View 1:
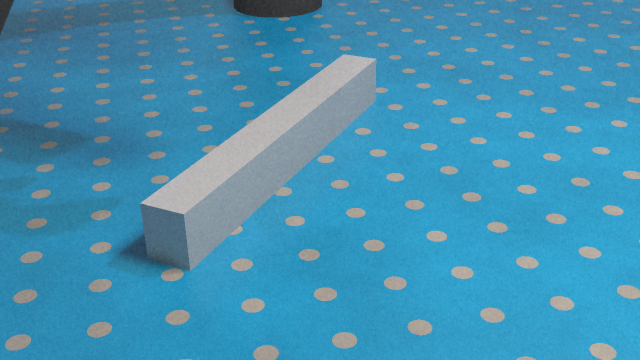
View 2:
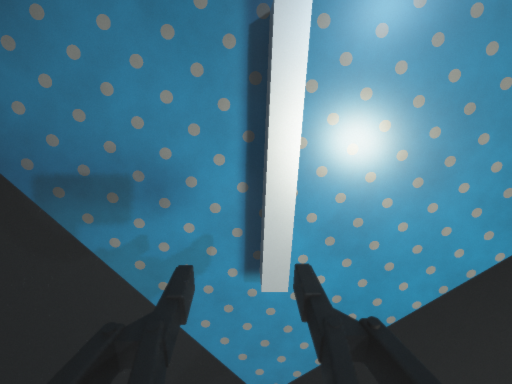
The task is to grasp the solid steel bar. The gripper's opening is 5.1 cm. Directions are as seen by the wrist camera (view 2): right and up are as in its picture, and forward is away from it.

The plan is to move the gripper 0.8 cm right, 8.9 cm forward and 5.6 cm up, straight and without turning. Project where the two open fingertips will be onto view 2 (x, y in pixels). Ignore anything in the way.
(227, 177) and (287, 177)

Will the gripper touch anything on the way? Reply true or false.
true
